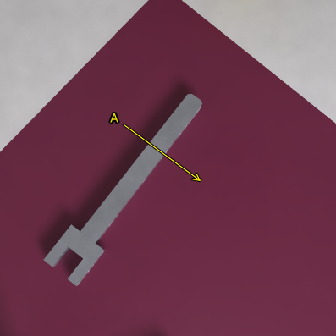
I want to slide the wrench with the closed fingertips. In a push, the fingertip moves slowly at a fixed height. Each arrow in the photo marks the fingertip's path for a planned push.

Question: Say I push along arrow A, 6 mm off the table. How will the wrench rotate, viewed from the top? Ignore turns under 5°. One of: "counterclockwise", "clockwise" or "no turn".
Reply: clockwise
